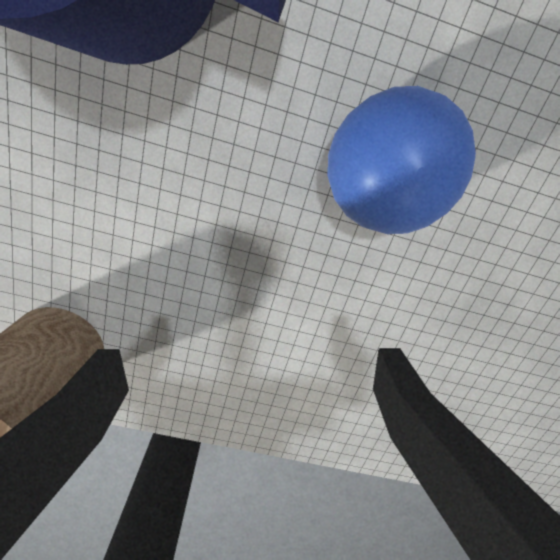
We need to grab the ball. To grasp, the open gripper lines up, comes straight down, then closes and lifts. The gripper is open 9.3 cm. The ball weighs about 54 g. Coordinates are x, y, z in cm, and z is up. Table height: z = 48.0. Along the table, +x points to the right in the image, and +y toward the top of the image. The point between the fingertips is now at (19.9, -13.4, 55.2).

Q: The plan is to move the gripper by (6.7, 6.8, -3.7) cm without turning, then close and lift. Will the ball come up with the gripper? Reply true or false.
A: true

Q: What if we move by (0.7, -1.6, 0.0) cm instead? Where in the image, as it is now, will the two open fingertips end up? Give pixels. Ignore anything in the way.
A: (151, 403) and (389, 402)
